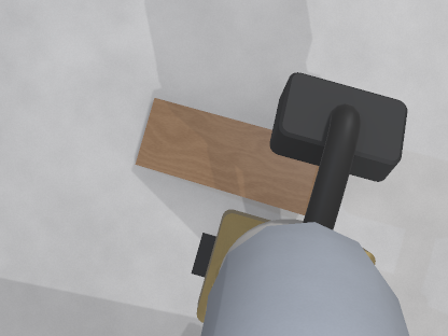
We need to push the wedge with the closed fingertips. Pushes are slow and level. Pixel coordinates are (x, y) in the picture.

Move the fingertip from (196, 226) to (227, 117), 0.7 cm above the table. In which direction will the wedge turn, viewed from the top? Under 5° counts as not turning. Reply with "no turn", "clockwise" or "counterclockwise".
clockwise
